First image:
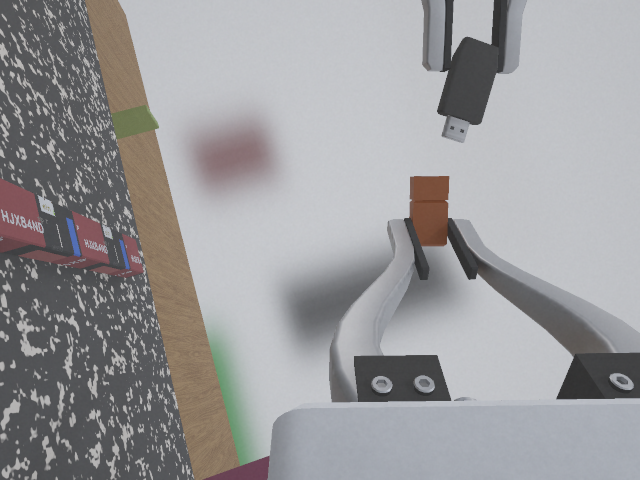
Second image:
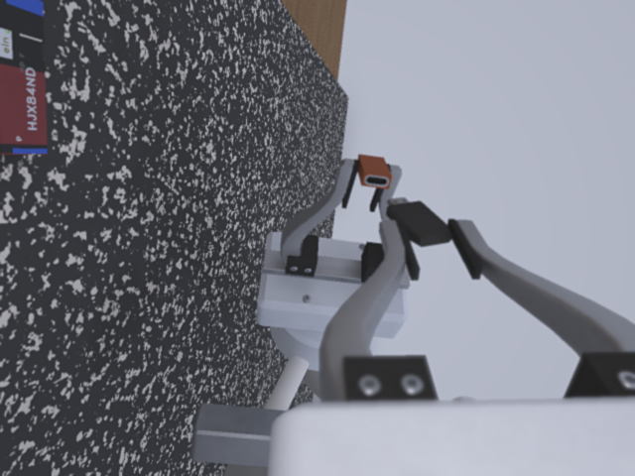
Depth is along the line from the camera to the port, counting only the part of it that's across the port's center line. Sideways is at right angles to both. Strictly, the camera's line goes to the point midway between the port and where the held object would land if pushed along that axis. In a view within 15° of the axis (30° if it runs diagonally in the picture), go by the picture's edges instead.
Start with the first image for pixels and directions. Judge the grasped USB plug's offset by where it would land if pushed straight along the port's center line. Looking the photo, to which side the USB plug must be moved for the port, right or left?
Left
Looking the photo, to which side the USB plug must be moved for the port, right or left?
Left
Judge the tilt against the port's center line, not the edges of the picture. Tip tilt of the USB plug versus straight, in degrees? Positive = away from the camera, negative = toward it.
-5°
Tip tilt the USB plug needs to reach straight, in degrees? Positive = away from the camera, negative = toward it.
+5°
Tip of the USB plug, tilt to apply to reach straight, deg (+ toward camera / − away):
-5°
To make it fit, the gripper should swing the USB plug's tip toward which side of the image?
Right
